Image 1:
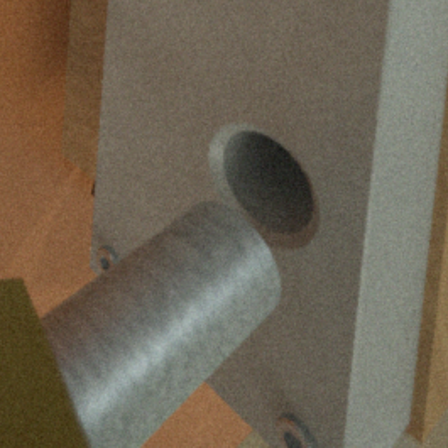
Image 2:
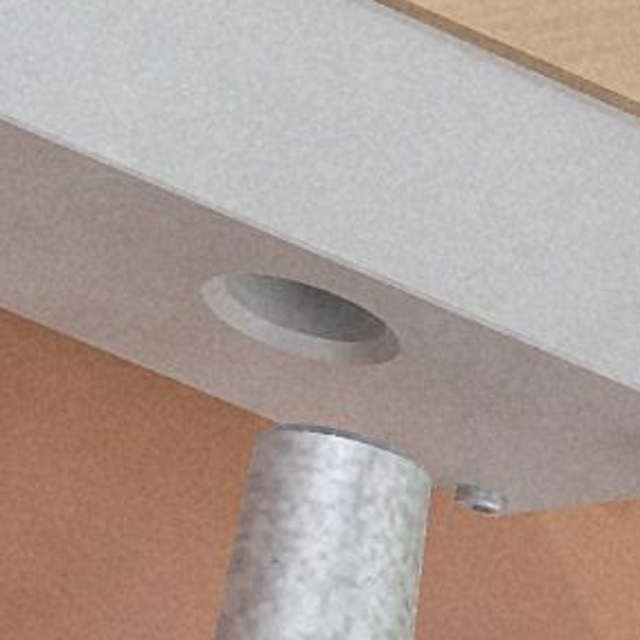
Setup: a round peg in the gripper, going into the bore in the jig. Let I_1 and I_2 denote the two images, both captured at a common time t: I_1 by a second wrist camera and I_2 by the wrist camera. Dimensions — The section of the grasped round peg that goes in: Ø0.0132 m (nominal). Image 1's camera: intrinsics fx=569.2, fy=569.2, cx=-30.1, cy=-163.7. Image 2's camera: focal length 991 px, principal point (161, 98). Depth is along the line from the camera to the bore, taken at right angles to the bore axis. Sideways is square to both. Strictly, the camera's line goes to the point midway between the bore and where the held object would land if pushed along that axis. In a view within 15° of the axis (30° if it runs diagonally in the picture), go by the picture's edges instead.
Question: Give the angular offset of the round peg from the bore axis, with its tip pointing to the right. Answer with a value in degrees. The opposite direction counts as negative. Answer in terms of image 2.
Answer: -4
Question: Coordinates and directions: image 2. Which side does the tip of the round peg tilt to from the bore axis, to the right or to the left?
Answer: Left
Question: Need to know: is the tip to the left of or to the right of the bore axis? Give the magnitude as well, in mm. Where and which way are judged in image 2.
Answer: Right, 5.7 mm
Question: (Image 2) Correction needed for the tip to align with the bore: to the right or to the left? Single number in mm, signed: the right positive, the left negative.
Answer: -5.7
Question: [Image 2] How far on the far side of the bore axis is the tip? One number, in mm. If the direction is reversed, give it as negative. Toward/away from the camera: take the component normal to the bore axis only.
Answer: -0.4
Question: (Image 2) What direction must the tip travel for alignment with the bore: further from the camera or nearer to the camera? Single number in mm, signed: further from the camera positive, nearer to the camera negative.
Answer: +0.4
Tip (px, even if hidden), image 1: (234, 252)
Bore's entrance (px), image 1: (259, 184)
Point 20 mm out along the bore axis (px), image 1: (171, 235)
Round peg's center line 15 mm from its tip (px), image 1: (164, 312)
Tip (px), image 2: (342, 452)
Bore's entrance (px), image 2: (298, 321)
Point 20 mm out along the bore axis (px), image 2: (226, 579)
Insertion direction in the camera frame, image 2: [0.32, -0.81, 0.49]
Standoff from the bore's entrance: 9.0 mm
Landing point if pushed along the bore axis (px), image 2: (369, 341)
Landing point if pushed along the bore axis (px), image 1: (270, 228)
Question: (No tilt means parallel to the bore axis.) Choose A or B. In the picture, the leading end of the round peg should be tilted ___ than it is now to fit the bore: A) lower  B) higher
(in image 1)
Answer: A
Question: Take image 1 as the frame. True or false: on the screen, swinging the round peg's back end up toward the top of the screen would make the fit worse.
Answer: False
